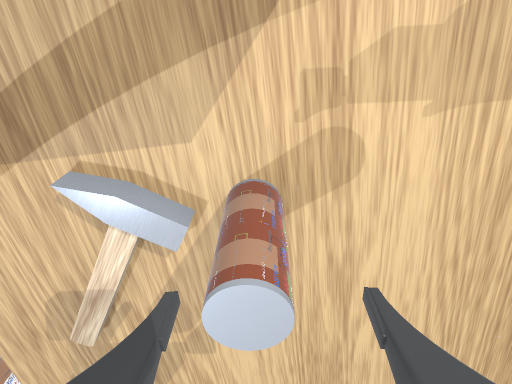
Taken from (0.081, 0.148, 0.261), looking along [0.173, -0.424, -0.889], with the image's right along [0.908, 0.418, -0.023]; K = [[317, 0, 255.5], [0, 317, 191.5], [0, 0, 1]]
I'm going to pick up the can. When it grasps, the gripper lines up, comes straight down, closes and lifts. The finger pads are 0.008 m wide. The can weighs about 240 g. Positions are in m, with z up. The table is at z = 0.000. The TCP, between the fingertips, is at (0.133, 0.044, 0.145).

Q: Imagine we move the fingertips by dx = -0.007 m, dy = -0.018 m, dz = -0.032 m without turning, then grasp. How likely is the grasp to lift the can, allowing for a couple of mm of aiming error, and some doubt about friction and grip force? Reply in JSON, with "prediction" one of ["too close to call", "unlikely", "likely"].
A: {"prediction": "too close to call"}

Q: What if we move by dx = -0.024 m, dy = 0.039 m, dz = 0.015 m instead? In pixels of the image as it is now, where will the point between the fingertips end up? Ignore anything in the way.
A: (258, 235)

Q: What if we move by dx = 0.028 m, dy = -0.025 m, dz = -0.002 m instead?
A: (296, 338)

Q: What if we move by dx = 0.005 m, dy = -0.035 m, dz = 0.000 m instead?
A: (250, 340)

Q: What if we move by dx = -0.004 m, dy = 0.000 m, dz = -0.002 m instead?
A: (262, 289)

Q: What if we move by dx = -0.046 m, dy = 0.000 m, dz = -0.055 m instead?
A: (202, 204)

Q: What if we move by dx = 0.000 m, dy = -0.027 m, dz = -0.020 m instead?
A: (249, 299)

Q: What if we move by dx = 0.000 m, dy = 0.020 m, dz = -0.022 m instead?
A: (286, 237)

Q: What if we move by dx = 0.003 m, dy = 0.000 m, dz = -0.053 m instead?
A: (273, 234)
